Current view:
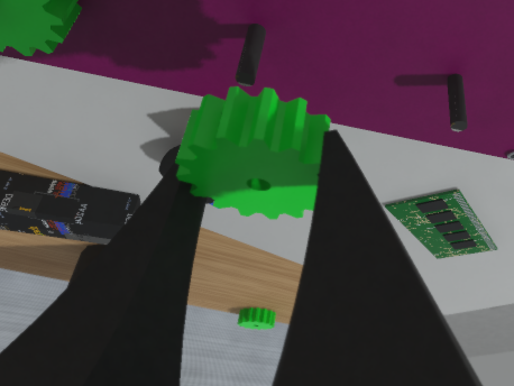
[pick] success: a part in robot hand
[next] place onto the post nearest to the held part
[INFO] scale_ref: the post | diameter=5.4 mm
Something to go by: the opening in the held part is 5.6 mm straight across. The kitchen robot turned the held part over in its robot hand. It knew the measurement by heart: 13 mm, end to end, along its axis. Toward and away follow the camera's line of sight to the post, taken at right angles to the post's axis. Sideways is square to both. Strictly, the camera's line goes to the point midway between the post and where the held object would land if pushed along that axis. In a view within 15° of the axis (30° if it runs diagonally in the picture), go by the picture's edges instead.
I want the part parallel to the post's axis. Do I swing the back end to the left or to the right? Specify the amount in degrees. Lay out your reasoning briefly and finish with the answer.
Leading end at [267, 138]
10 mm back along its center line: [261, 172]
If it were straight, that would be at [261, 172]
The difference has a component of 0.0 px to the right
At about 4.43 px/mm, that's 0.0 / 4.43 = 0.0 mm
Its back end leans asin(0.0 / 10) = 0° that way
=> 0 deg
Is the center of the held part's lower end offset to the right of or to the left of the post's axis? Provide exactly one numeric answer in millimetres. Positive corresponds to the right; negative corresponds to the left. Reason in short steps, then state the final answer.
Leading end at [267, 138], post at [244, 79]
Gap along the axis ≈ 22.6 mm
Pushed straight on, it lands at [280, 71]
Its miss has a component of 33.3 px to the right
Scale that way ≈ 3.81 px/mm
Offset = 33.3 / 3.81 = 8.7 mm
=> 8.7
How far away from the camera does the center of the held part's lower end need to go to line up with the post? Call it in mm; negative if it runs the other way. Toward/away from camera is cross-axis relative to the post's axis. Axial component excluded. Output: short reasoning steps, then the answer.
Leading end at [267, 138], post at [244, 79]
Gap along the axis ≈ 22.6 mm
Pushed straight on, it lands at [280, 71]
Its miss has a component of 17.3 px nearer to the camera
Scale that way ≈ 2.5 px/mm
Offset = 17.3 / 2.5 = 6.9 mm
=> 6.9
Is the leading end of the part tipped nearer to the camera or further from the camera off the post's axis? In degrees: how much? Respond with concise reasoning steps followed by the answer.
If it were straight, the part would be seen about 55° from end-on
It's seen about 55° from end-on
Its back end leans 55 - 55 = 0°
=> 0 deg
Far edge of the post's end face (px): [243, 85]
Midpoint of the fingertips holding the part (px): [264, 152]
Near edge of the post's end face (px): [246, 73]
